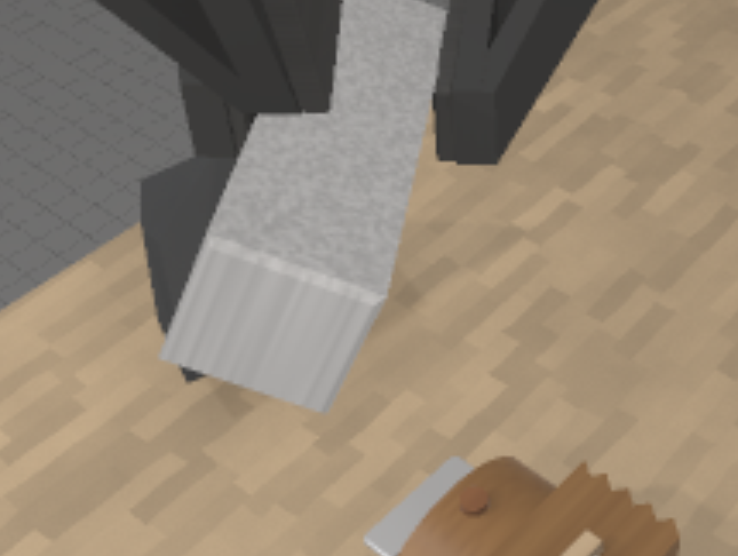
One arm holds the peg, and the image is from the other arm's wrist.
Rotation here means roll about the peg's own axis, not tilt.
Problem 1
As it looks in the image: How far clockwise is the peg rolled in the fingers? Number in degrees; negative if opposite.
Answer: 24.0
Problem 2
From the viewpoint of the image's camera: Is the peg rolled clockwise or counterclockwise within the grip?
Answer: Clockwise
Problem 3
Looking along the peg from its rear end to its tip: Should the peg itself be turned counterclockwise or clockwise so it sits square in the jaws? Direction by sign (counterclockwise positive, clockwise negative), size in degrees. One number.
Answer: -24.0
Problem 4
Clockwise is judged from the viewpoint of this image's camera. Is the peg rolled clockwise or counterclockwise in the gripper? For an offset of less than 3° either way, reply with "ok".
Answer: Clockwise
